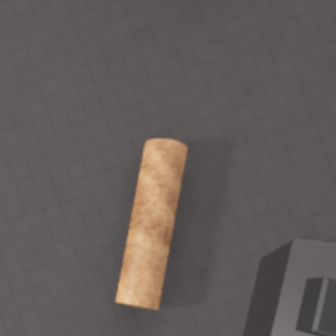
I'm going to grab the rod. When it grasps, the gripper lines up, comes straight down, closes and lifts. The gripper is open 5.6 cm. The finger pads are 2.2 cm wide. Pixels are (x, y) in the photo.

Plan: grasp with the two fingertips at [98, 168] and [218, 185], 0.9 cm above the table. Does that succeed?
Yes.
